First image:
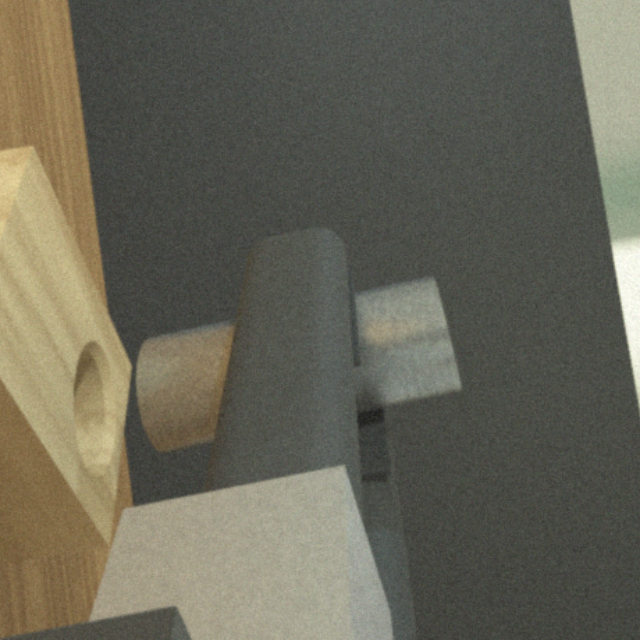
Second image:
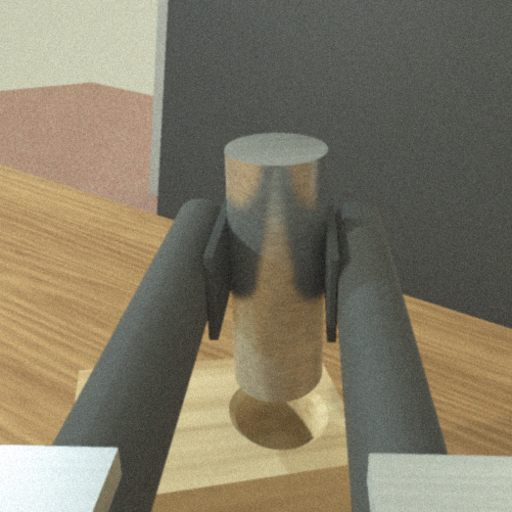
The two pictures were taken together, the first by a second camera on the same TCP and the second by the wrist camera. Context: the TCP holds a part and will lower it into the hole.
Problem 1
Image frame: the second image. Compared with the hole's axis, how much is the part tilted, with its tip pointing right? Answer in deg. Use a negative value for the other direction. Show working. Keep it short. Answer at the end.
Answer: Tip at (278, 369)
50 mm back along its center line: (277, 205)
If it were straight, that would be at (301, 201)
The difference has a component of 23.0 px left
At about 4.02 px/mm, that's 23.0 / 4.02 = 5.7 mm
Its tail end leans asin(5.7 / 50) = 7° that way, so its tip points right
=> 7
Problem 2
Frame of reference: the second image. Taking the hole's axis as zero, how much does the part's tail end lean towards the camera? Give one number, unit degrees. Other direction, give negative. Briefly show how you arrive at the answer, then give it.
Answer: Tip at (278, 369)
50 mm back along its center line: (277, 205)
If it were straight, that would be at (301, 201)
The difference has a component of 5.0 px towards the camera
At about 1.43 px/mm, that's 5.0 / 1.43 = 3.5 mm
Its tail end leans asin(3.5 / 50) = 4° that way, so its tip points away from the camera
=> 4
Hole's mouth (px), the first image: (96, 406)
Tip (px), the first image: (158, 393)
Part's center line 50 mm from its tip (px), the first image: (379, 346)
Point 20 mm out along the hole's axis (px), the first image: (185, 393)
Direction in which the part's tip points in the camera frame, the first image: [-0.97, 0.23, 0.09]
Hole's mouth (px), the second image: (278, 410)
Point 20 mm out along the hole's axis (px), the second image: (287, 350)
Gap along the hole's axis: 14.6 mm
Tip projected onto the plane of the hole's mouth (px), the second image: (272, 412)
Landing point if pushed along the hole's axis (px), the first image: (93, 403)
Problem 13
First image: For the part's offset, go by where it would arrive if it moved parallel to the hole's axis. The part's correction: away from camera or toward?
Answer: Away from the camera.
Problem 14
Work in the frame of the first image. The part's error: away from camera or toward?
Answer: Toward the camera.
